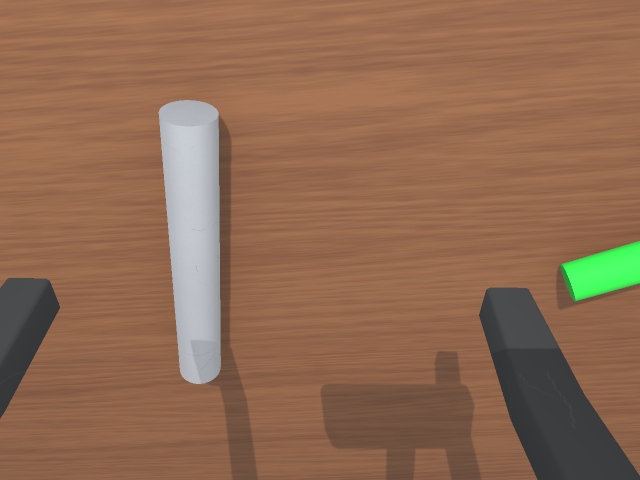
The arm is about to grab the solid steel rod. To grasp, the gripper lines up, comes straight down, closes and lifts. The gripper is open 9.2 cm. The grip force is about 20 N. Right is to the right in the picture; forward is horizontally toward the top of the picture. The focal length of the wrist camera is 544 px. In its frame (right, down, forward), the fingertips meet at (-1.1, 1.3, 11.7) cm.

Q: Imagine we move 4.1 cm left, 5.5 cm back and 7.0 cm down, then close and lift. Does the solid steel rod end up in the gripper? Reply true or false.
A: false

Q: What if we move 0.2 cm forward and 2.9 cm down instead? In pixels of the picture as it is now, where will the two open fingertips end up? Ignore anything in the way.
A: (97, 208) and (458, 215)

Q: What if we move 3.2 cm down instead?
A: (102, 209) and (455, 216)

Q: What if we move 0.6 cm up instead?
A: (44, 314) and (488, 322)
